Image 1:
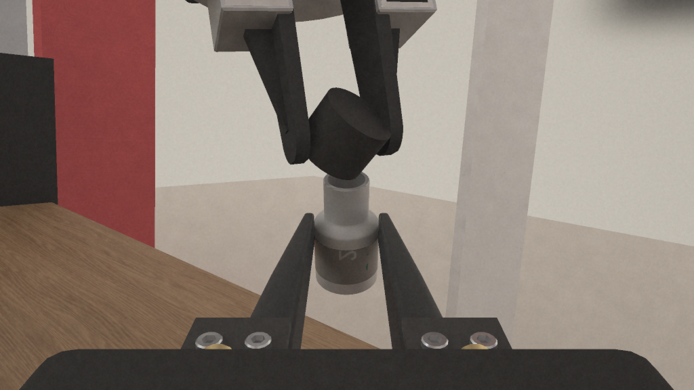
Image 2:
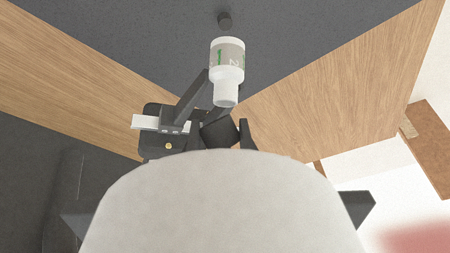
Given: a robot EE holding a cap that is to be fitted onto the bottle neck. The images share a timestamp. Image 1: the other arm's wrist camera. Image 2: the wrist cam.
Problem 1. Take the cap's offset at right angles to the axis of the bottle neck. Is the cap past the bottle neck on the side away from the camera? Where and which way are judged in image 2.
Yes

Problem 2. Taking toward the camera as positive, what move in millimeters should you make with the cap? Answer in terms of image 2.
2.2 mm

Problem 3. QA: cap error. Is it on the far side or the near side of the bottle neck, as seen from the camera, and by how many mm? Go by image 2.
Far side, 2.2 mm

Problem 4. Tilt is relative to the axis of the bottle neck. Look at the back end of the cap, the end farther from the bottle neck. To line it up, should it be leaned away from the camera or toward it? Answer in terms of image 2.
Toward it

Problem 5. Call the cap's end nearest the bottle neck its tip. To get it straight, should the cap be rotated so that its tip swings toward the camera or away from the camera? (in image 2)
Away from the camera

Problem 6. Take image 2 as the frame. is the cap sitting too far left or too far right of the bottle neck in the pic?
too far left

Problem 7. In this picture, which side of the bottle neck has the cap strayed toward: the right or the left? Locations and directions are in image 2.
It has strayed toward the left.

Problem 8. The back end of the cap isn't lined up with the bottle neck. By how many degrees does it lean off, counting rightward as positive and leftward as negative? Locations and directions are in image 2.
+30°

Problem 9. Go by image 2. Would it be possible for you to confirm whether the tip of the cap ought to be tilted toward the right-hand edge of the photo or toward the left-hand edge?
It ought to be tilted toward the right-hand edge.

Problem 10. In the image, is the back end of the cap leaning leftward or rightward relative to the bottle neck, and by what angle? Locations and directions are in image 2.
Rightward, 30°
